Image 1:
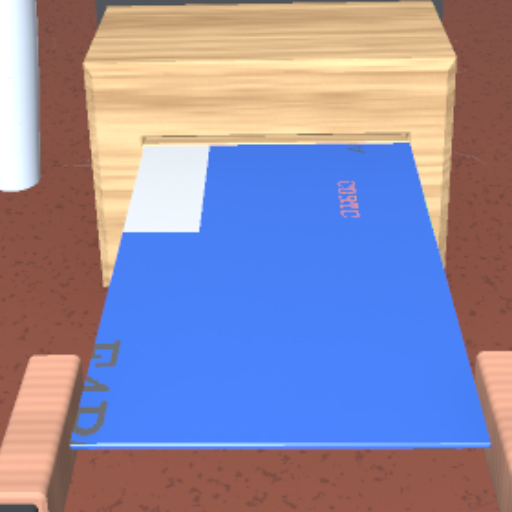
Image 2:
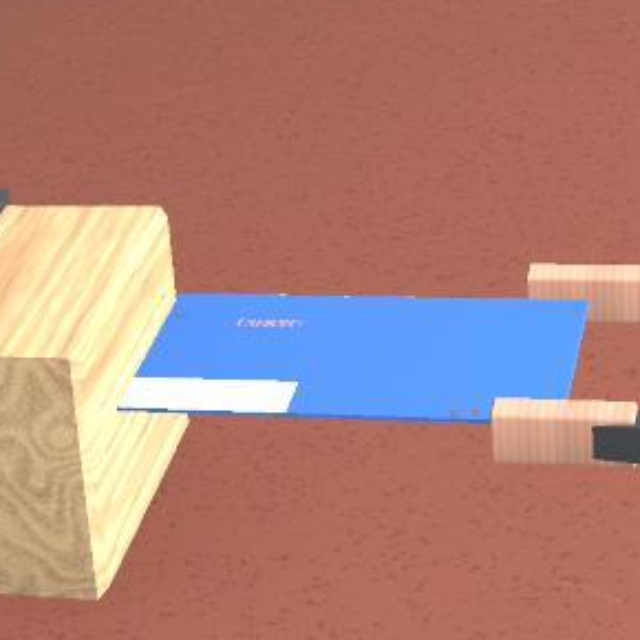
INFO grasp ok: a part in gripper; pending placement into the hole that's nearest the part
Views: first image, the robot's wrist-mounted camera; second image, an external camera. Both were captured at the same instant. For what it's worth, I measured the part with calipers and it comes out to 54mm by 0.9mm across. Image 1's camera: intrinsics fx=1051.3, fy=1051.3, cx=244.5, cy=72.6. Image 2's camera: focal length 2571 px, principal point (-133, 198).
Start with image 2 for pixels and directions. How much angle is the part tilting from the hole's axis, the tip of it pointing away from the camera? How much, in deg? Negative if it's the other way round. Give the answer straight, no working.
0
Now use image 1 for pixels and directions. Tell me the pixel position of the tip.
(276, 145)
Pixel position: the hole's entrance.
(275, 140)
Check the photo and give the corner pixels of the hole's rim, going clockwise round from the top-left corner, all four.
(146, 138), (404, 135), (404, 142), (147, 145)
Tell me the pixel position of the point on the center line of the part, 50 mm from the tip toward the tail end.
(277, 286)
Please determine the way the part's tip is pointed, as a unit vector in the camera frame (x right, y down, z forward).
[0.02, -0.39, 0.92]
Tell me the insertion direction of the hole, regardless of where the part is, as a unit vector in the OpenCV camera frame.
[0.02, -0.39, 0.92]
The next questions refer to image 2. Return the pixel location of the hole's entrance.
(135, 350)
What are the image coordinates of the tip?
(149, 349)
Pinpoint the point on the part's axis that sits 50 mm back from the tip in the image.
(391, 355)
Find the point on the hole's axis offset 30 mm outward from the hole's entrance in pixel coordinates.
(278, 353)
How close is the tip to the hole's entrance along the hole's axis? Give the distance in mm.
2.8 mm
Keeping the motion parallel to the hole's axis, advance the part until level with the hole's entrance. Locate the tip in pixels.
(136, 349)
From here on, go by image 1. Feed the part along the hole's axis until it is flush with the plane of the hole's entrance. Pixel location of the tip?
(276, 139)
